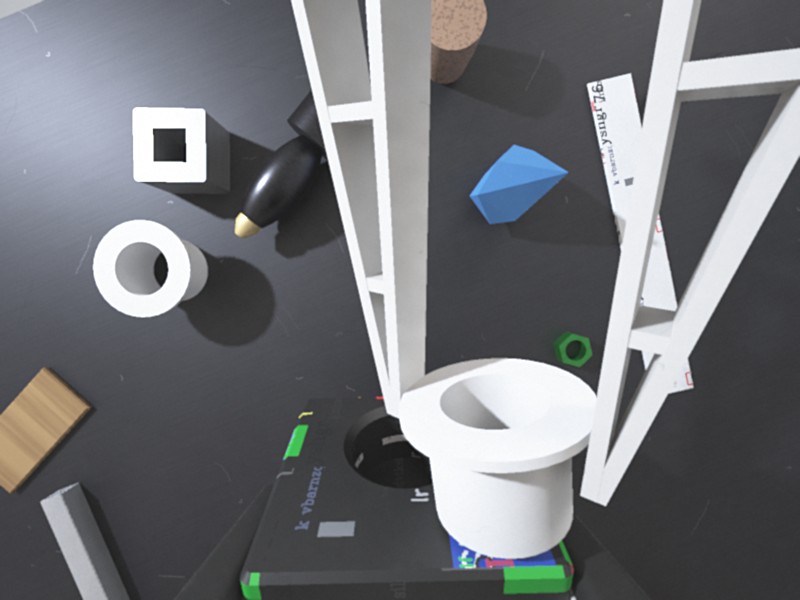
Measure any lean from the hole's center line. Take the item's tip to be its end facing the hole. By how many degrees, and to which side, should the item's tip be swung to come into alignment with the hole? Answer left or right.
7 degrees, left
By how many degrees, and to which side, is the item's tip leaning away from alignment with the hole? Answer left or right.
7 degrees, right
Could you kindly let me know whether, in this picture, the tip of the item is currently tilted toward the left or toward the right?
The tip is tilted toward the right.
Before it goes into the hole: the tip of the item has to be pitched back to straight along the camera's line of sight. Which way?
Away from the lens
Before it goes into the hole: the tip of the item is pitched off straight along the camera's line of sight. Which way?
Toward the lens
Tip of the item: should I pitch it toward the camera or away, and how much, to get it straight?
Away, 4°
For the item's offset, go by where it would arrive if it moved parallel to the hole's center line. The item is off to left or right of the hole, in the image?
Right
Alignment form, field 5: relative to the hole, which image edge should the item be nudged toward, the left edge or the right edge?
Left edge
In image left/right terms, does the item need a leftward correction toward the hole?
Yes
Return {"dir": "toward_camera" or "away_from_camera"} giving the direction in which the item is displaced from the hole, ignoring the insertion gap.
{"dir": "toward_camera"}
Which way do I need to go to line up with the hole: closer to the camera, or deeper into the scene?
Deeper into the scene.
